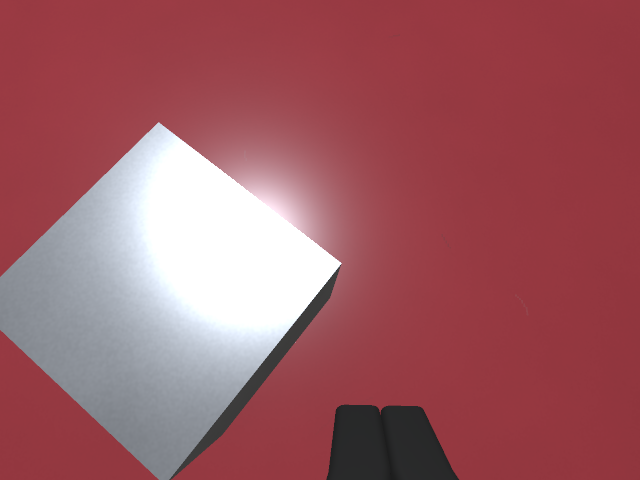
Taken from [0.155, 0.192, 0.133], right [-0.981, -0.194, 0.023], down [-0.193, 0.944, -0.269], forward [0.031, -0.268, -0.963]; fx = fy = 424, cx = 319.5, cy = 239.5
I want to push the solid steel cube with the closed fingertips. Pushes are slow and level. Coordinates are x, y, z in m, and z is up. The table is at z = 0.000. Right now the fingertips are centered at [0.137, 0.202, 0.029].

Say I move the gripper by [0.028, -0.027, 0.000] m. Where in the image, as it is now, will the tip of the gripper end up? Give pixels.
[282, 283]

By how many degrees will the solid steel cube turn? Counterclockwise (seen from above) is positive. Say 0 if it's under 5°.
21

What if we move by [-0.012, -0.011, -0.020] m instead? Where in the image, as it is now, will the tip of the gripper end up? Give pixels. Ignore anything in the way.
[416, 376]

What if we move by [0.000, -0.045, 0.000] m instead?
[406, 233]
